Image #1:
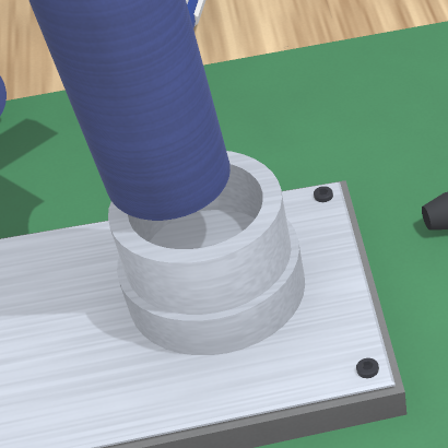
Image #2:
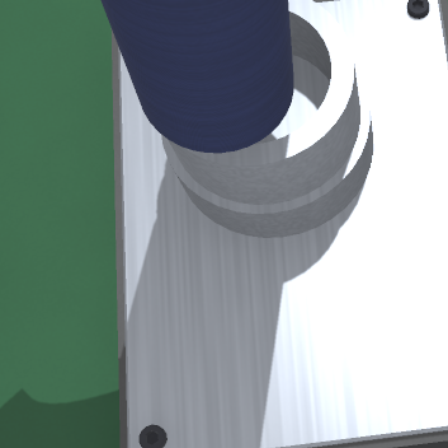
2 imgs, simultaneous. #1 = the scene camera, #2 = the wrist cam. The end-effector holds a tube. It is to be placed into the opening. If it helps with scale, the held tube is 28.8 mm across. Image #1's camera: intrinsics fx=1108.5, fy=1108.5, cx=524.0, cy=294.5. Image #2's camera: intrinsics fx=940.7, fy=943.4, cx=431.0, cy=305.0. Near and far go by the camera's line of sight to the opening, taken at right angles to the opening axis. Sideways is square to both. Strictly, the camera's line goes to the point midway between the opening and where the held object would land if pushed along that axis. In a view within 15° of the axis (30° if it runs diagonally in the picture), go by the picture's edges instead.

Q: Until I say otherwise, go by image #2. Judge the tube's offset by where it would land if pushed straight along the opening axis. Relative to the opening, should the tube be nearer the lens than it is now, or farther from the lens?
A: Farther
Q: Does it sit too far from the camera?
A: No.
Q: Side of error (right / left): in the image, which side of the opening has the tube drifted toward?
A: Left
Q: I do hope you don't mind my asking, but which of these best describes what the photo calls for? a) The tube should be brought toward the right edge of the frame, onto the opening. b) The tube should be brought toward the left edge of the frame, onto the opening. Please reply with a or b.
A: a
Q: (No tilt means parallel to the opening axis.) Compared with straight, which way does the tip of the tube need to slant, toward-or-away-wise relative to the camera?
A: Toward the camera
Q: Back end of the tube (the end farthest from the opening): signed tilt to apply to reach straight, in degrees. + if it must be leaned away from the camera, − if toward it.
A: 3°
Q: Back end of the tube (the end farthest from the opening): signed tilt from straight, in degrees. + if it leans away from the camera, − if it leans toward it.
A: -3°
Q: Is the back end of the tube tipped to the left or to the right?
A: right
